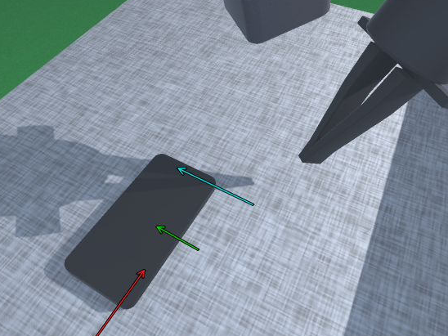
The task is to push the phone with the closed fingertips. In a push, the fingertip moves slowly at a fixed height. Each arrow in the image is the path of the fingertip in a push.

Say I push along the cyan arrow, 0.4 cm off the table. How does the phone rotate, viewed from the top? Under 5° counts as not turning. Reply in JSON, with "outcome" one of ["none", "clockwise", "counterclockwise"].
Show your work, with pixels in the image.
The push goes from (252, 204) to (178, 168).
In the image, it goes mostly left.
The center of mass is at (146, 221).
The push's line passes above the center of mass.
Pushing left, above the center of mass, turns it counterclockwise.
Answer: {"outcome": "counterclockwise"}
